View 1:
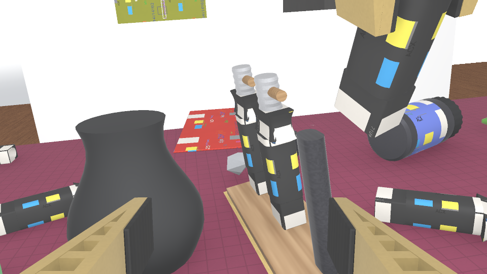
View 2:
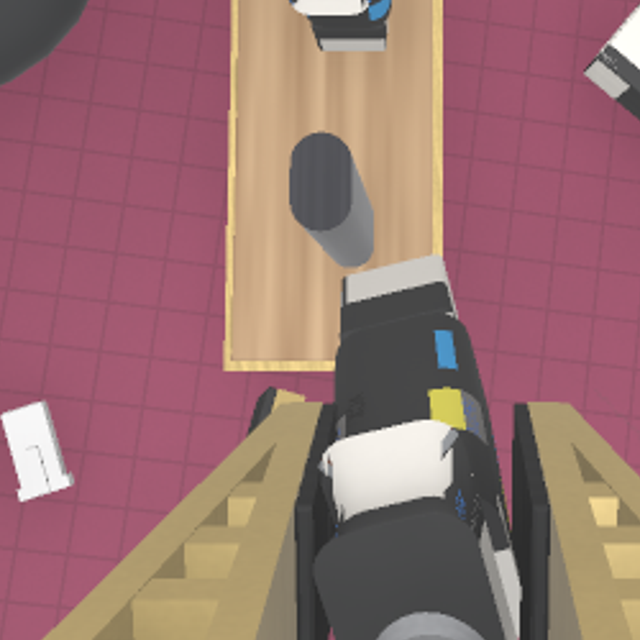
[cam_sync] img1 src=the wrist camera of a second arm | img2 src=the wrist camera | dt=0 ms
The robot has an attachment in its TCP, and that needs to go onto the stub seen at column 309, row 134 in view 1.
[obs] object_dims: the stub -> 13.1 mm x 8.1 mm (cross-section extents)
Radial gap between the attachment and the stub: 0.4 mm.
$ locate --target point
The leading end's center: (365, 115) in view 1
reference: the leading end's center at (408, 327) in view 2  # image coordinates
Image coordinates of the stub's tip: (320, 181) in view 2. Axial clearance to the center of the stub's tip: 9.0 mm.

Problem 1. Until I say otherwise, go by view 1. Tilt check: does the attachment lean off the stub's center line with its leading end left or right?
Left

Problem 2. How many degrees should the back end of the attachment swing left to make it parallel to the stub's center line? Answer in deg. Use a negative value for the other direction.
16

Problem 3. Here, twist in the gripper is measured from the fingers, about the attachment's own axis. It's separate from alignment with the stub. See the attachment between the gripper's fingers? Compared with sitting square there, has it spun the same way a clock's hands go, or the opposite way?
It has spun the opposite way to a clock's hands, by 14°.

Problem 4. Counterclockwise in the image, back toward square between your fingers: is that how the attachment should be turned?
No
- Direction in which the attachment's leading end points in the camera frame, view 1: [-0.03, 0.69, 0.72]
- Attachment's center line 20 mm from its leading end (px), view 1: (384, 62)

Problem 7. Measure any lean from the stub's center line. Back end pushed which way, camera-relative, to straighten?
Away from the camera.

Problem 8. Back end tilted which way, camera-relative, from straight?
Toward the camera.
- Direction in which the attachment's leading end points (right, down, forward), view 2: [-0.06, -0.36, 0.93]
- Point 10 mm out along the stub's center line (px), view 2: (313, 169)

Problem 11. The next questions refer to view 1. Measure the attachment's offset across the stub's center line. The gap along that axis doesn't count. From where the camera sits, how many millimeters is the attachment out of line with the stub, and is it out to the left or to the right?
19.1 mm, to the right

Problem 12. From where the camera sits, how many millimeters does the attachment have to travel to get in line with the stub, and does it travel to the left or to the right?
19.1 mm, to the left

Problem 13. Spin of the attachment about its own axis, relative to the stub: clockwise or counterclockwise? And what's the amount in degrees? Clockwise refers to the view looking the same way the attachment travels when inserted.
14° counterclockwise

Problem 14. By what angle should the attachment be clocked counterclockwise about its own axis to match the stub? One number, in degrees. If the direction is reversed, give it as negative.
-14

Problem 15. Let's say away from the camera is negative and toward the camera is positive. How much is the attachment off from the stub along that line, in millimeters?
+11.8 mm
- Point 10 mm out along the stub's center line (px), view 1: (306, 108)
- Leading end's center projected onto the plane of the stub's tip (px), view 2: (409, 329)
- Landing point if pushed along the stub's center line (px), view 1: (367, 141)

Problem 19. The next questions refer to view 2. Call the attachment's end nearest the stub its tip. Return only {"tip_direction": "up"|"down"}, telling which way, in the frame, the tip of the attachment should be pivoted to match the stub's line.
{"tip_direction": "down"}

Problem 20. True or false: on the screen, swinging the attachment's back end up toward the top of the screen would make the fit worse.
False
